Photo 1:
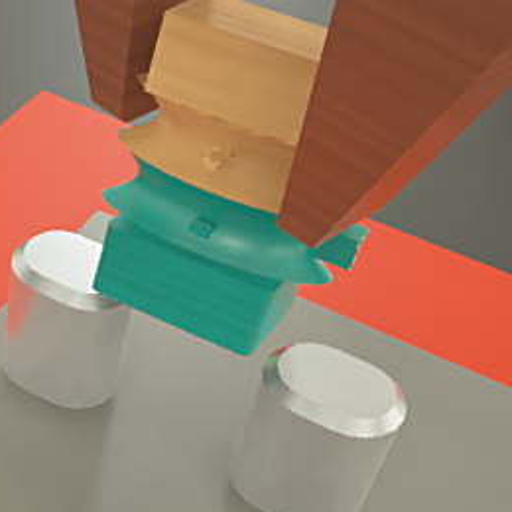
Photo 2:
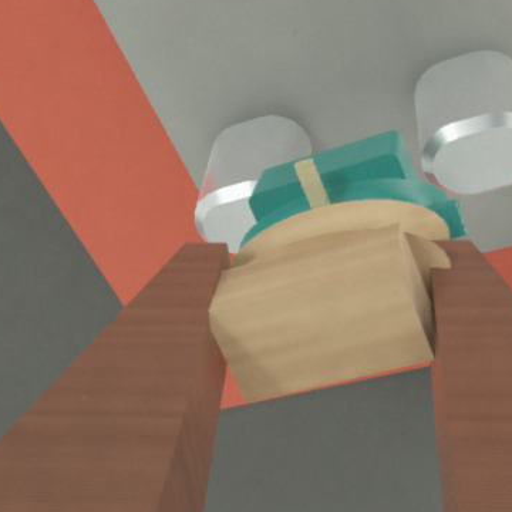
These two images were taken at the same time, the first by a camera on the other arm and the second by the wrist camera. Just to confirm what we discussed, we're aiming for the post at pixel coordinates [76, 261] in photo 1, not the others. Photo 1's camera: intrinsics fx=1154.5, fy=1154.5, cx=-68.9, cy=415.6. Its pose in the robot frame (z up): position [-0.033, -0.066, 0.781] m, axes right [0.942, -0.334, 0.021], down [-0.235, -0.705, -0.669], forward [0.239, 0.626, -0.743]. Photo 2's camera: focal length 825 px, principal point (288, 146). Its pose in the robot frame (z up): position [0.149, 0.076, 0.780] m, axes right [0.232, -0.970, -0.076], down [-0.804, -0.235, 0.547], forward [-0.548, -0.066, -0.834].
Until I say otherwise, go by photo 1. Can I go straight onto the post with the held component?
No. Tilt the held component's rear end 4.3° left and 11.9° to the near side, pivoting on its leading end. Move the held component 20.2 mm left and 6.9 mm to the far side. Then push it straight on.

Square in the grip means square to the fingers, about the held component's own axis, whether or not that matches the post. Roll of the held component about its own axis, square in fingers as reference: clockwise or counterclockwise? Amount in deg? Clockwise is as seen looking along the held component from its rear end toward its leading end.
18.3° counterclockwise

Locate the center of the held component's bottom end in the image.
(192, 297)

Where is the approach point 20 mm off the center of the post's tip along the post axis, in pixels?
(90, 165)

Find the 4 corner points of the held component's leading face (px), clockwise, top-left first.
(87, 289), (143, 242), (294, 305), (248, 360)

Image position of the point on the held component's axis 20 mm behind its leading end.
(228, 187)

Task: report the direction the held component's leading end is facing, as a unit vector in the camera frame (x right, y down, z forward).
[-0.14, 0.79, 0.60]

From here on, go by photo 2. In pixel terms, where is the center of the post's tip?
(248, 224)

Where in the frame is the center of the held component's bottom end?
(347, 201)

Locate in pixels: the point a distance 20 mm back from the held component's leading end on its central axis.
(336, 252)

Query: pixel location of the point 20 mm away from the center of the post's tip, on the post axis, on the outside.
(235, 294)

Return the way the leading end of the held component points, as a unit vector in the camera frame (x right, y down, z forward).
[0.16, -0.36, 0.92]

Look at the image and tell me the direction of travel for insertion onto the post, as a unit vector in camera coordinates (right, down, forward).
[0.08, -0.55, 0.83]

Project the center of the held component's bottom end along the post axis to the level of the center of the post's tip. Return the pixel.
(347, 193)

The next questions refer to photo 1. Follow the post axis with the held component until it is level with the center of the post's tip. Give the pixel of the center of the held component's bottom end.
(189, 308)
